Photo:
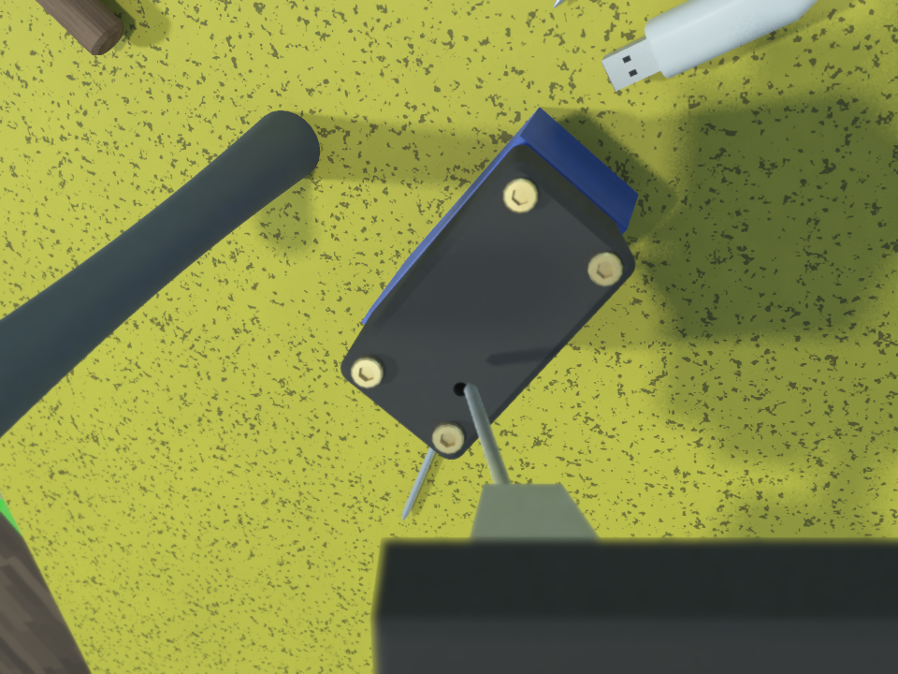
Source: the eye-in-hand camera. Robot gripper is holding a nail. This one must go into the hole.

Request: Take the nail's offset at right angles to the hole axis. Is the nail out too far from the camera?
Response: No
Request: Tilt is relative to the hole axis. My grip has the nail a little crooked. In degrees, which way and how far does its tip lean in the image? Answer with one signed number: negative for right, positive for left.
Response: 11°
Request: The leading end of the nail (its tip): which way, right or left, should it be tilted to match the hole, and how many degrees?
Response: Right, 11°
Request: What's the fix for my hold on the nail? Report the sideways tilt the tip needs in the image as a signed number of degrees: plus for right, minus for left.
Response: 11°
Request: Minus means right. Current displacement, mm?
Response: -1.3 mm
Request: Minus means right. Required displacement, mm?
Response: 1.3 mm
